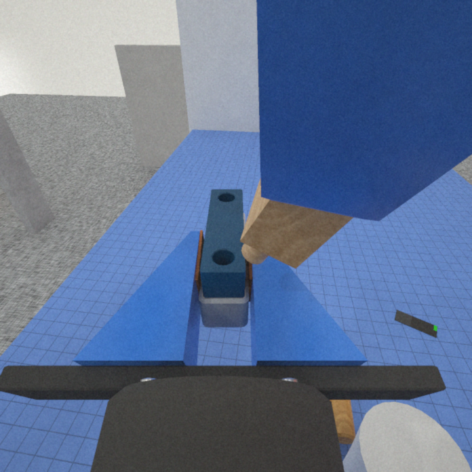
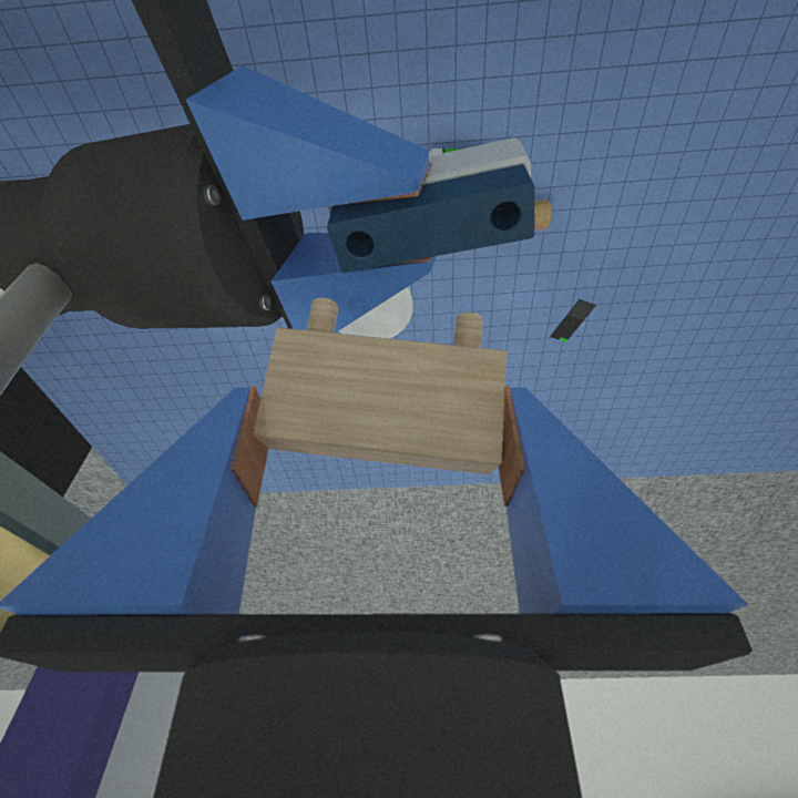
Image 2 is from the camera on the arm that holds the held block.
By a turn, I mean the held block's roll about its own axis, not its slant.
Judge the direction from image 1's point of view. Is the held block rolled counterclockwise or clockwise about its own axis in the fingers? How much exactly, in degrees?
Counterclockwise, 1°

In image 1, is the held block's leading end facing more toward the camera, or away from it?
Away

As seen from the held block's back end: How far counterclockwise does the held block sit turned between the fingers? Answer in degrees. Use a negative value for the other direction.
1

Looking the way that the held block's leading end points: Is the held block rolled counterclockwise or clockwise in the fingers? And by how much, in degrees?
Counterclockwise, 1°

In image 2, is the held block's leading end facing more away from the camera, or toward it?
Away

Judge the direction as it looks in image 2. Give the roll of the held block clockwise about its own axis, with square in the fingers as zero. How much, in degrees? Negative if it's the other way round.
-1
